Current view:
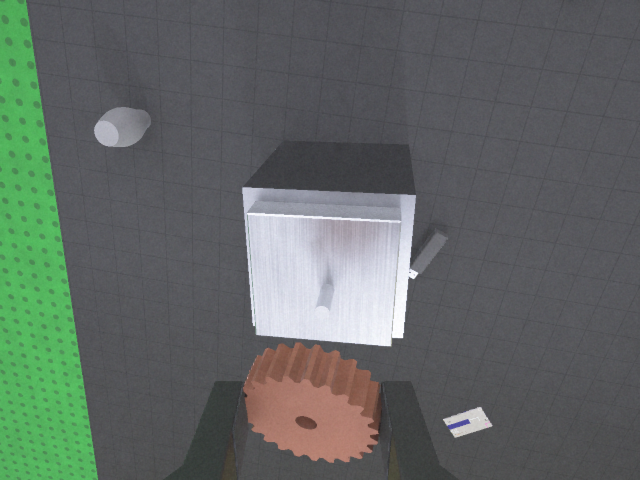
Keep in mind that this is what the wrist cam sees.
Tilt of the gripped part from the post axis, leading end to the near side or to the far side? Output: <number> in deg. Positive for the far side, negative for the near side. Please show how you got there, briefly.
If it were straight, the gripped part would be seen about 44° from end-on
It's seen about 57° from end-on
Its tail end leans 57 - 44 = 13° to the far side, so its leading end points to the near side
Answer: -13
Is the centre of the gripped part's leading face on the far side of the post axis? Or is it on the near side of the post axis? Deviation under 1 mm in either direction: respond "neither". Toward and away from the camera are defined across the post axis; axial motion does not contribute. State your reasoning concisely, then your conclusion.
Leading end at (316, 388), post at (322, 312)
Gap along the axis ≈ 50.5 mm
Pushed straight on, it lands at (332, 308)
Its miss has a component of 6.3 px to the near side
Scale that way ≈ 1.85 px/mm
Offset = 6.3 / 1.85 = 3.4 mm
Answer: near side
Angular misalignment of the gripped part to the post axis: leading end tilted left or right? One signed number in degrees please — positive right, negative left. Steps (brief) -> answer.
Leading end at (316, 388)
10 mm back along its center line: (308, 413)
If it were straight, that would be at (311, 410)
The difference has a component of 2.2 px left
At about 3.01 px/mm, that's 2.2 / 3.01 = 0.7 mm
Its tail end leans asin(0.7 / 10) = 4° that way, so its leading end points right
Answer: 4
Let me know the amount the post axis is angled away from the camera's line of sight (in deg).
35°
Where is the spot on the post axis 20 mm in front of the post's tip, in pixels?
(315, 339)
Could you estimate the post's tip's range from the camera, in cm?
21.3 cm
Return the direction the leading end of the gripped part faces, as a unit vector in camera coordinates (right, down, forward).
[0.24, -0.60, 0.76]
